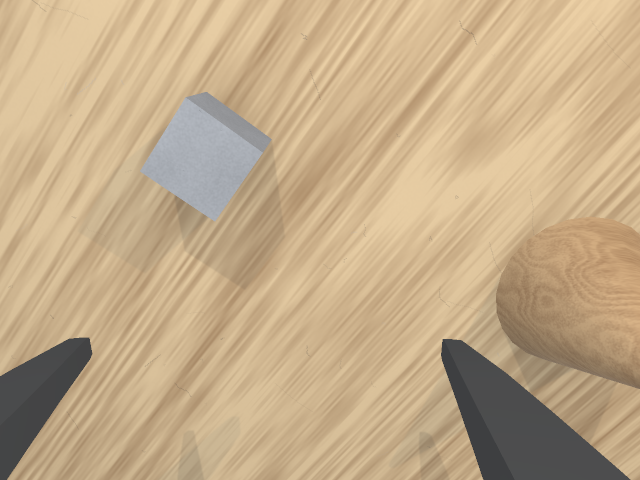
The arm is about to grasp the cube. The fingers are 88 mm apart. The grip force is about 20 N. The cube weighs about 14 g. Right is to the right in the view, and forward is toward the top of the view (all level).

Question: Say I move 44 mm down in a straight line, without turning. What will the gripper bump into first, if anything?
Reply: Nothing
